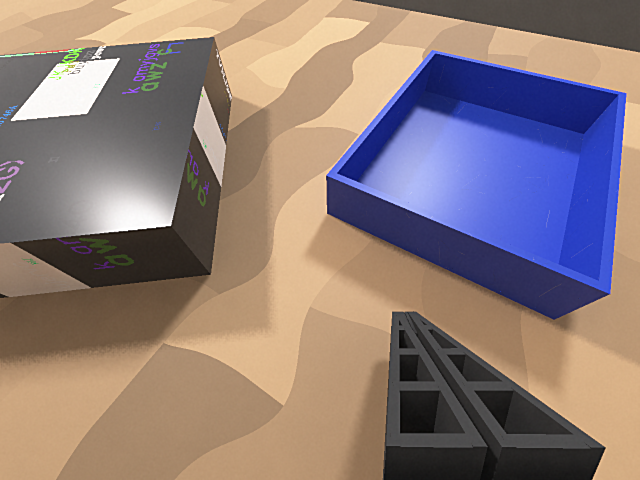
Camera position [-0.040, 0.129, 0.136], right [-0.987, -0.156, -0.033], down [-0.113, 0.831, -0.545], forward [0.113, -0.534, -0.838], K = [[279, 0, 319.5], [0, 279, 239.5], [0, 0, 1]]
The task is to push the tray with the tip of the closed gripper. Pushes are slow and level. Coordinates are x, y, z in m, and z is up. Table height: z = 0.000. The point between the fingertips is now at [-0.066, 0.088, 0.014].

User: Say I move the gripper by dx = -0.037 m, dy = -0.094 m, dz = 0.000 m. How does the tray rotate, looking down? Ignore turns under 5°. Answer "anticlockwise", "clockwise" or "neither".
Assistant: neither

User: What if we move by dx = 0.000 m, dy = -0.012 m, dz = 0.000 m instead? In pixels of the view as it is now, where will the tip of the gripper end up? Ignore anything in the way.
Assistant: [403, 295]

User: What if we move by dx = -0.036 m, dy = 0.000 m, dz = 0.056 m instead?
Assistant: [598, 273]

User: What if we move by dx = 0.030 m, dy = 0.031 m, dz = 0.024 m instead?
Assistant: [321, 379]

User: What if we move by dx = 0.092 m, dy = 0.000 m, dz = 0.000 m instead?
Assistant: [203, 292]

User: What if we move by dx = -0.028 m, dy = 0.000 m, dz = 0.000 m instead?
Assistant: [469, 330]

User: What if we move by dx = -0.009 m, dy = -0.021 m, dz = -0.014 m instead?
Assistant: [415, 290]

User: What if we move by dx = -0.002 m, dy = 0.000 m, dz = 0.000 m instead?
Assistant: [408, 321]
